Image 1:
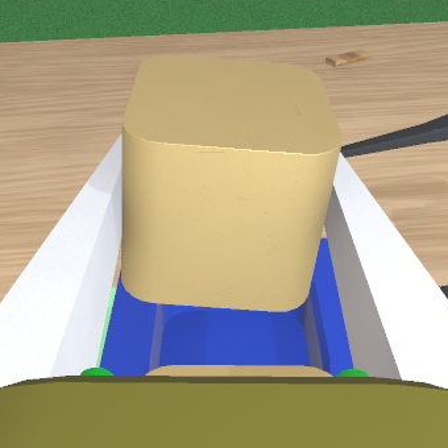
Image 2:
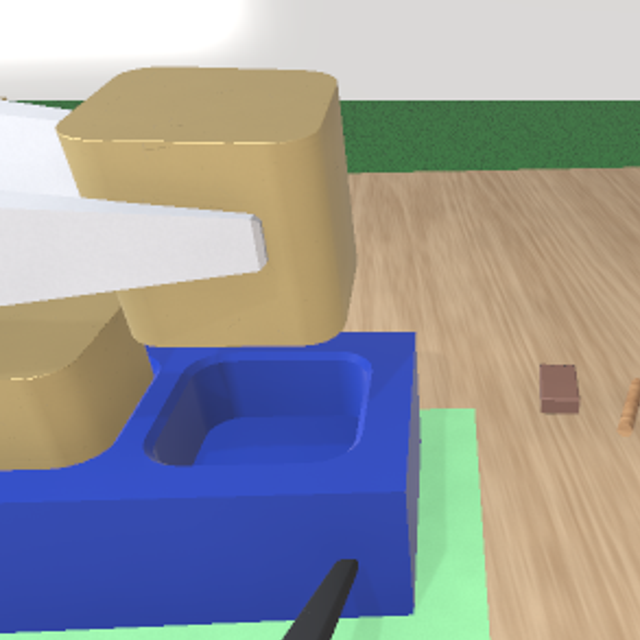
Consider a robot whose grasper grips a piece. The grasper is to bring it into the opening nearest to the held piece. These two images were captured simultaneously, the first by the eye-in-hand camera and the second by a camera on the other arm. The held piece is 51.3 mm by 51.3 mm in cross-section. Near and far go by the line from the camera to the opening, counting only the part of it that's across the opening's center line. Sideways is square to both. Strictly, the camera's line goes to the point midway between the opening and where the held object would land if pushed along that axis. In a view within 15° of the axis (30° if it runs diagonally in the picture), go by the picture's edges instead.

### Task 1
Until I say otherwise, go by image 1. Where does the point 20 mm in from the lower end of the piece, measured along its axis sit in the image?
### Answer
[221, 187]
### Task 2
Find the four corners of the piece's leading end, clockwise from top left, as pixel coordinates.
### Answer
[140, 186], [292, 198], [313, 314], [115, 300]
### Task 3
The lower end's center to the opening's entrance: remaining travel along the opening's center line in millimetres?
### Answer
31 mm
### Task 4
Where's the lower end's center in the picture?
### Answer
[215, 242]
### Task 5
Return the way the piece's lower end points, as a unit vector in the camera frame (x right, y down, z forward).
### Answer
[-0.08, 0.87, 0.49]
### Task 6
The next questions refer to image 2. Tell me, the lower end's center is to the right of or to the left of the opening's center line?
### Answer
Right
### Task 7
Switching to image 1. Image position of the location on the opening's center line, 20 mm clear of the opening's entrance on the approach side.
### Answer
[235, 272]
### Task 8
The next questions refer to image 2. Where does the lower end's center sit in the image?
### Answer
[253, 291]
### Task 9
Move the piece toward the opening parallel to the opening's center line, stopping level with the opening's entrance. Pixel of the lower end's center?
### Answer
[273, 390]
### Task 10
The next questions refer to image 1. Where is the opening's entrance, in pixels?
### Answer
[234, 319]
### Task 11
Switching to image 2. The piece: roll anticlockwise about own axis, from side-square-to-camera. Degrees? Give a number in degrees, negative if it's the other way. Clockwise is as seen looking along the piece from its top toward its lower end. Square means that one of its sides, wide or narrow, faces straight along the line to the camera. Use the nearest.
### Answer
-17
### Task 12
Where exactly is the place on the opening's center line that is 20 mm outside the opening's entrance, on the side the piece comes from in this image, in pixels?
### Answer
[255, 339]
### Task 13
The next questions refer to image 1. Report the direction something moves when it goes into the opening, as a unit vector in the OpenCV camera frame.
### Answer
[0.01, 0.87, 0.49]
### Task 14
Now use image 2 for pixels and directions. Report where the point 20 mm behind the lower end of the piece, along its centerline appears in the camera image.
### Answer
[238, 220]
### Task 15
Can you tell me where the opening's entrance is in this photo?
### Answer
[267, 401]
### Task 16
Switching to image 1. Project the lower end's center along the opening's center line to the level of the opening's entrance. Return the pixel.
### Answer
[216, 318]
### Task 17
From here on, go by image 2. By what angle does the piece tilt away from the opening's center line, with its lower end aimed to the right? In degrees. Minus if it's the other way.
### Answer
2
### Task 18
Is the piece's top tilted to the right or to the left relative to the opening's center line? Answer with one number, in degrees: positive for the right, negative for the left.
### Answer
-2
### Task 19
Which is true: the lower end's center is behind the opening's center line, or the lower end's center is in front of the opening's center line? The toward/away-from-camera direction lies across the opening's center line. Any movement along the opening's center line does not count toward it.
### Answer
Behind
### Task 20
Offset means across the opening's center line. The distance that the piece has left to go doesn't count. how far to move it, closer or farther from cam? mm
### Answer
closer, 5 mm
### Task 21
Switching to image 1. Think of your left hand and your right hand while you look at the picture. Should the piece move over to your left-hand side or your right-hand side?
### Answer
It should move over to the right-hand side.
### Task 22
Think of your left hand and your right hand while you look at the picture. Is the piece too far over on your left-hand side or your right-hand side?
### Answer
It's too far over on the left-hand side.
